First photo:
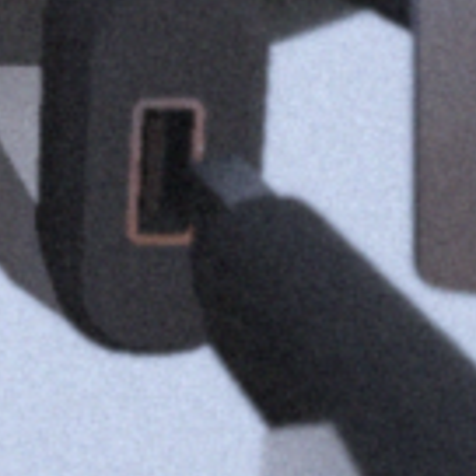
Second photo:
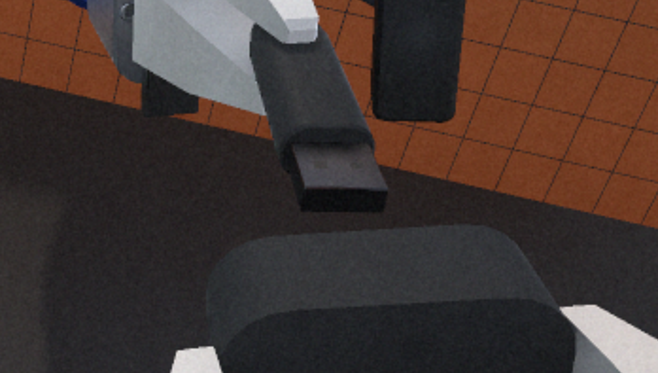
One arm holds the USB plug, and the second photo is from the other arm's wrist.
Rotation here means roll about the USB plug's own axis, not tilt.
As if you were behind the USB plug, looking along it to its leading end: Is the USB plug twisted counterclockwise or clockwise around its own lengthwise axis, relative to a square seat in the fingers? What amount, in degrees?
0 deg
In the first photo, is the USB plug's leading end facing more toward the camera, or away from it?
Away
